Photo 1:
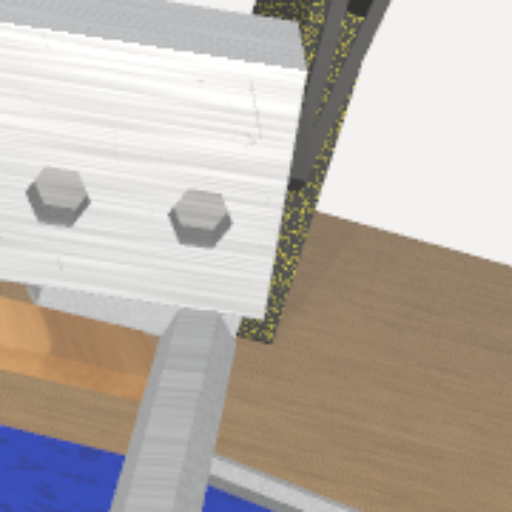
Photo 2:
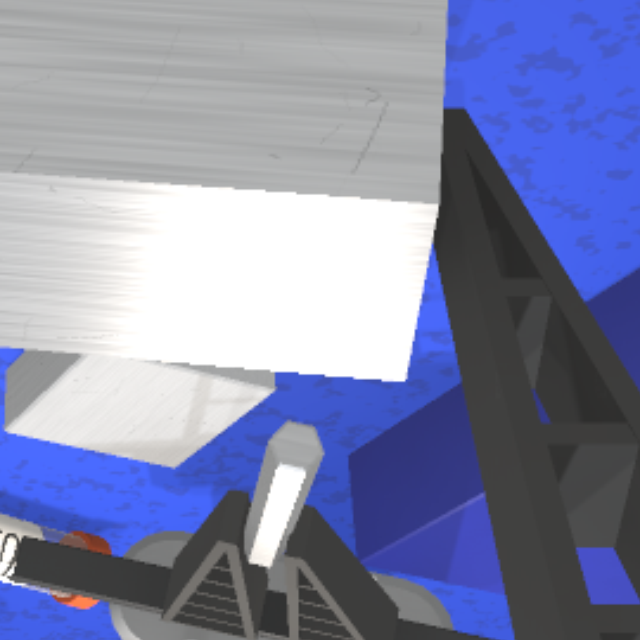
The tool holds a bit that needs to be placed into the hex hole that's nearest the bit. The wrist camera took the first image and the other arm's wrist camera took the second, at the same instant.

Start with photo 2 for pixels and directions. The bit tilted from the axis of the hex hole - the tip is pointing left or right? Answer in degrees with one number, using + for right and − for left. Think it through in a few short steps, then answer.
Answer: Tip at (296, 445)
50 mm back along its center line: (268, 529)
If it were straight, that would be at (291, 564)
The difference has a component of 24.0 px left
At about 6.59 px/mm, that's 24.0 / 6.59 = 3.6 mm
Its back end leans asin(3.6 / 50) = 4° that way, so its tip points right
So: 4
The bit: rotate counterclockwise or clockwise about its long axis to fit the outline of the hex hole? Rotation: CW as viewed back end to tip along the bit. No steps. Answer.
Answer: clockwise
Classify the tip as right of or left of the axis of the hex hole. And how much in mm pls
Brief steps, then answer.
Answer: Tip at (296, 445), hex hole at (312, 191)
Gap along the axis ≈ 56.9 mm
Pushed straight in, it lands at (306, 229)
Its miss has a component of 4.2 px left
Scale that way ≈ 10.61 px/mm
Offset = 4.2 / 10.61 = 0.4 mm
So: left, 0.4 mm
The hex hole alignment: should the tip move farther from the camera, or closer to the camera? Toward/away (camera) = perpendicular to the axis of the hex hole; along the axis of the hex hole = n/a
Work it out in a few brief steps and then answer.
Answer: Photo 2: tip at (296, 445), hex hole at (312, 191)
Photo 1: tip at (198, 338), hex hole at (200, 219)
Let g be the gap along the axis, d the offset away from photo 2's camera, and s the offset to the right in photo 2
s ≈ -0.4 mm
In photo 2 it looks 31.8 mm out along the axis: 0.5 g - 0.87 d = 31.8
In photo 1 it looks 10.8 mm out along the axis: 0.26 g + 0.95 d + 0.14 s = 10.8
Solving: g = 56.6 mm, d = -4.1 mm
So: farther
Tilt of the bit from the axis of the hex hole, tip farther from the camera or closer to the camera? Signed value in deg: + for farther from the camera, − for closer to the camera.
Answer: -6
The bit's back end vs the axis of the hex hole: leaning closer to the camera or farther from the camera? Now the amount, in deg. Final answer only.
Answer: farther, 6°
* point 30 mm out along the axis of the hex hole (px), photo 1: (197, 295)
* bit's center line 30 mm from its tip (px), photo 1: (160, 490)
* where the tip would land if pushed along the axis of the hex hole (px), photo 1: (203, 184)
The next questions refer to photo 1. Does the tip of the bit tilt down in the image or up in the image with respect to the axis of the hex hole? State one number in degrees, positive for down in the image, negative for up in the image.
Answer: -5
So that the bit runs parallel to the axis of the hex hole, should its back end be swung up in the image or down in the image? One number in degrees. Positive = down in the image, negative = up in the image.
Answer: -5
